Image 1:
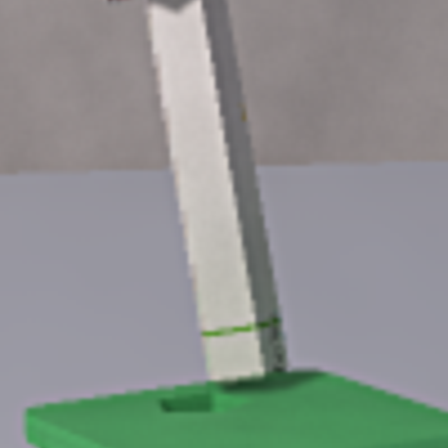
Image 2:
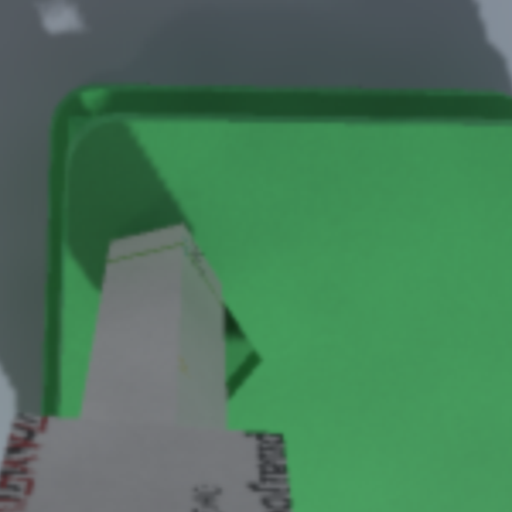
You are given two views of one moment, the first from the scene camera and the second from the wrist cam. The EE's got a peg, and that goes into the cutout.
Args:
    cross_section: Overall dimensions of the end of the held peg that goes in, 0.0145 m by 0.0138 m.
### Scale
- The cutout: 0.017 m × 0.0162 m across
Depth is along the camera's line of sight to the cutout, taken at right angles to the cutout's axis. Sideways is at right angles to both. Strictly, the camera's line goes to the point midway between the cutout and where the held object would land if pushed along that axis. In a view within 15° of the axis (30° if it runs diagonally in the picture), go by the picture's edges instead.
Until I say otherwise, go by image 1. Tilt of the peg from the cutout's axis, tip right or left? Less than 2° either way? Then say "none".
Right

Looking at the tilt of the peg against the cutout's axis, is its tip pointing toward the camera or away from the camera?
Toward

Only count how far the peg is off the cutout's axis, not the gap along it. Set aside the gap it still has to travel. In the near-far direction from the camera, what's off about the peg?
It's too far from the camera.

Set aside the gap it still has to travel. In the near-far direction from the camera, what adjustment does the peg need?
Move it nearer the camera.

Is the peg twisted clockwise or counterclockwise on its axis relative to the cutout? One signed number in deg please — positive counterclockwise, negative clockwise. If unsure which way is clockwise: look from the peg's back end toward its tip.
-1

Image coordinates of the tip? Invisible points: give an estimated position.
(246, 377)

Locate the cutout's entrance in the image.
(202, 402)

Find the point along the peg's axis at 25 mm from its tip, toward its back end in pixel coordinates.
(222, 236)

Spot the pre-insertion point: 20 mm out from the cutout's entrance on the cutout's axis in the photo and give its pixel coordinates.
(196, 288)

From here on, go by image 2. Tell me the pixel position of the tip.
(159, 278)

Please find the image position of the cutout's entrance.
(192, 360)

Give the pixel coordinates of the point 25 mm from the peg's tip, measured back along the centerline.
(153, 351)

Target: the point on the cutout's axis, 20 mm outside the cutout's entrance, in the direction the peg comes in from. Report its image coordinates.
(220, 414)

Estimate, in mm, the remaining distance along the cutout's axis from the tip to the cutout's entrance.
2.2 mm

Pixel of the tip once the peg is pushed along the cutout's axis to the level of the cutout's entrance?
(156, 273)

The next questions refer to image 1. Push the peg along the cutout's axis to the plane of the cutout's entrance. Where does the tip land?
(247, 390)

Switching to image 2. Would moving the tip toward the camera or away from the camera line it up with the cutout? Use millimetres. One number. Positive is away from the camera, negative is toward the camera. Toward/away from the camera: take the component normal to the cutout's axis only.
12.2

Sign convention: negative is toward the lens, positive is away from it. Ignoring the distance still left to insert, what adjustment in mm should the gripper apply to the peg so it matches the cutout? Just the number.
12.2
